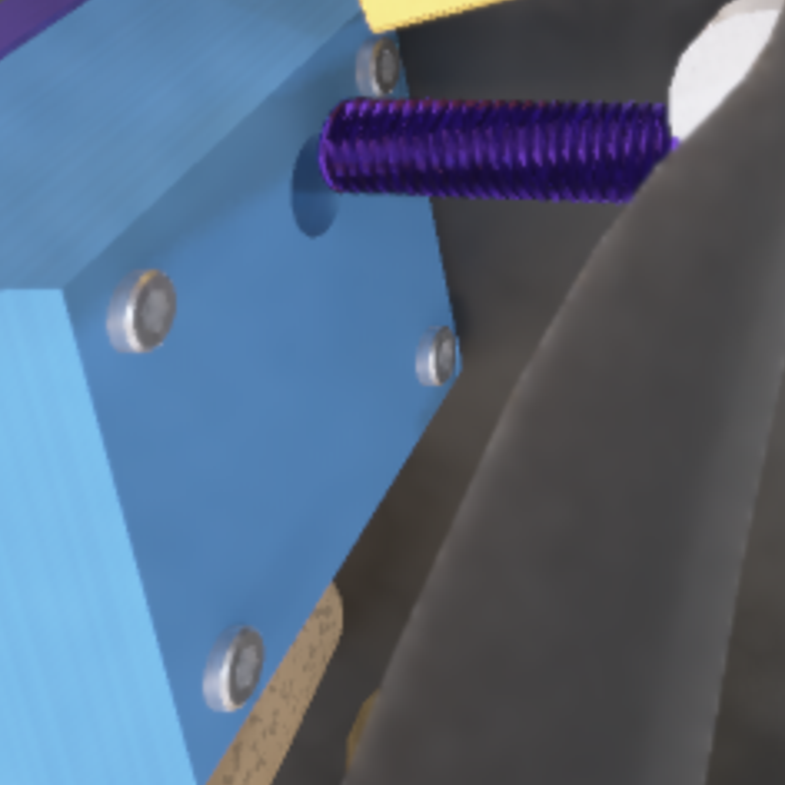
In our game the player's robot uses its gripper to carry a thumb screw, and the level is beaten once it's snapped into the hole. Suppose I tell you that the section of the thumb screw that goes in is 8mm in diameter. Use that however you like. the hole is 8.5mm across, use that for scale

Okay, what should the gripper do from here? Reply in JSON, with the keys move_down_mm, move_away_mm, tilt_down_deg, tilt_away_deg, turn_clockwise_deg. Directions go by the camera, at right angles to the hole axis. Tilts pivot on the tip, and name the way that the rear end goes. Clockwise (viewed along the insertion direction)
{"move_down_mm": 3.1, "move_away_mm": 0.0, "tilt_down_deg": -3, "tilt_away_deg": 7, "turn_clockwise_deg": 0}
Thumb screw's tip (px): [345, 144]
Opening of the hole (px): [318, 184]
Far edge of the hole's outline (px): [344, 182]
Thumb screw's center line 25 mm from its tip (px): [622, 152]
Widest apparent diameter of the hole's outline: 106 px
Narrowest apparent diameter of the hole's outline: 52 px
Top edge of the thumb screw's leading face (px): [350, 97]
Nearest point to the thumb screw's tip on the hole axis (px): [342, 183]
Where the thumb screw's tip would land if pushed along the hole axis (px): [321, 145]
